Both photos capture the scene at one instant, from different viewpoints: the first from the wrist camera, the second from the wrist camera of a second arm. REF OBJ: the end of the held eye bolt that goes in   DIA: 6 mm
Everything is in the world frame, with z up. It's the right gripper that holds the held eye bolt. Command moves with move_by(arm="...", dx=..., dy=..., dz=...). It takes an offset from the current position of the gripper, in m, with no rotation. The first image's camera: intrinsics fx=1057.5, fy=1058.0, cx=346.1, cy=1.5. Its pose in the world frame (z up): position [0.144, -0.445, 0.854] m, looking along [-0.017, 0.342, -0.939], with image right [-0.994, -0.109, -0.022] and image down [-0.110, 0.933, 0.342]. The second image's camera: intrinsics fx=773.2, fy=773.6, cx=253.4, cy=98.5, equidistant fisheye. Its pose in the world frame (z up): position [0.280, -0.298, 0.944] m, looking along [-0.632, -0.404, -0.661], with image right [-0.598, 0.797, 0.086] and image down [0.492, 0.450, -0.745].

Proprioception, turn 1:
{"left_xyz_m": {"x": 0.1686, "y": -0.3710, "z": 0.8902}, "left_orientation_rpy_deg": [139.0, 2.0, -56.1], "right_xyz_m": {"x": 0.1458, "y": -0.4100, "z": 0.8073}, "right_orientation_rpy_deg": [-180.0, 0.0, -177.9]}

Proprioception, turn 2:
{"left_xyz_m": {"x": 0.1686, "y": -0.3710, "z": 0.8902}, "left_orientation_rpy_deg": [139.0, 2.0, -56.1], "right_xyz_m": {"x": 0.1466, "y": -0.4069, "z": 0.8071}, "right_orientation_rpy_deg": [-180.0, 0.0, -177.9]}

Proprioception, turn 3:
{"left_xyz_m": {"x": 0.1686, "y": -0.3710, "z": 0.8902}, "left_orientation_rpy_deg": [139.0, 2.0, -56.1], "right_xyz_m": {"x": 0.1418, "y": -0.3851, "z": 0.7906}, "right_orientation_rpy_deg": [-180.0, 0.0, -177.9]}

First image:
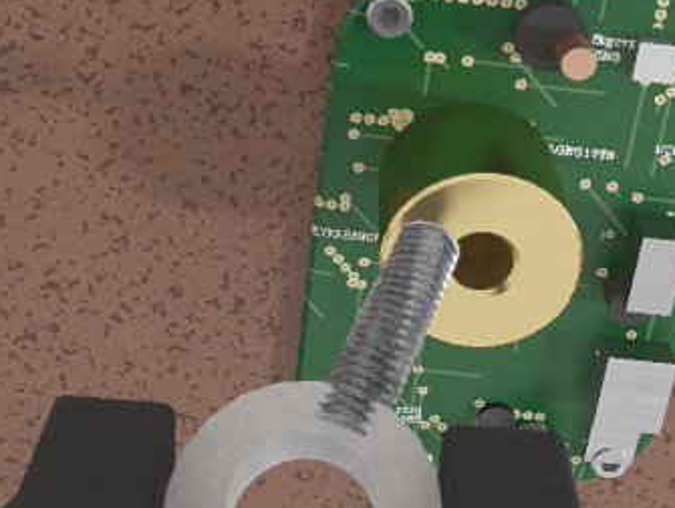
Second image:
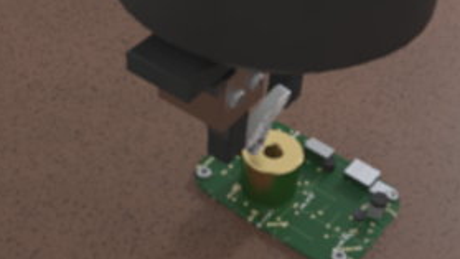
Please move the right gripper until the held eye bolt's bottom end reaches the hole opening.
move_by(arm="right", dx=-0.0058, dy=0.0042, dz=-0.0034)
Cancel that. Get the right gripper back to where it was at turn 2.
move_by(arm="right", dx=0.0048, dy=-0.0218, dz=0.0165)
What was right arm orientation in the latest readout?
[-180.0, 0.0, -177.9]
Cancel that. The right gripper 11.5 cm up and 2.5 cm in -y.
move_by(arm="right", dx=0.0000, dy=-0.0250, dz=0.1150)
